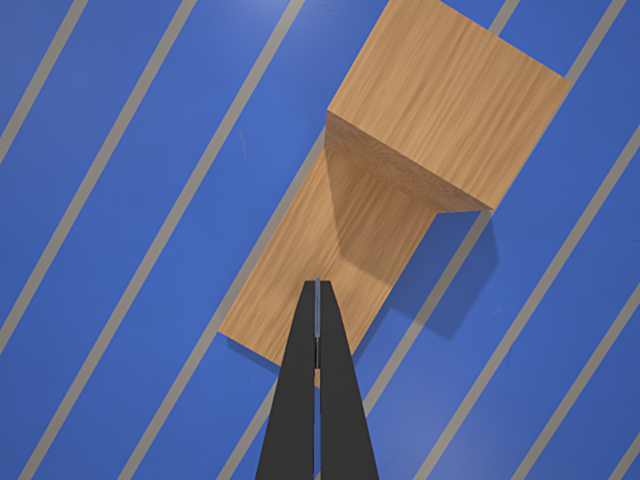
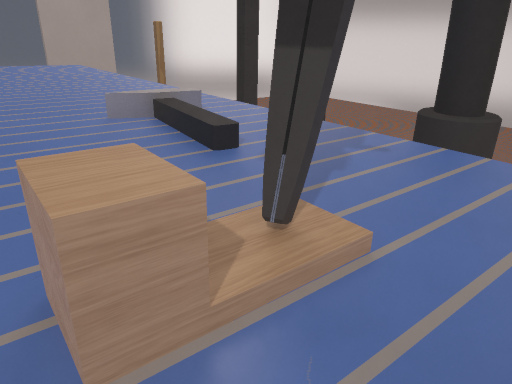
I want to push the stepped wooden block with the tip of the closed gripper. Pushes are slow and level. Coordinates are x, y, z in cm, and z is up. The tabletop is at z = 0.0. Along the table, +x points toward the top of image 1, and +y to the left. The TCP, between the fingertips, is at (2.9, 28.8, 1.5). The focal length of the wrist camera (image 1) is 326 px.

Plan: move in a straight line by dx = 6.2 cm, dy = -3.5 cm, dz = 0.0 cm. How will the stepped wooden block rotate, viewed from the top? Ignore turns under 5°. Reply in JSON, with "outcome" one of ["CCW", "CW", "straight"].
{"outcome": "straight"}

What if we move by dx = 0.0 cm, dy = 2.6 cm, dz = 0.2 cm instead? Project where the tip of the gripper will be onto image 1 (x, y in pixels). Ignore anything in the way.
(255, 294)
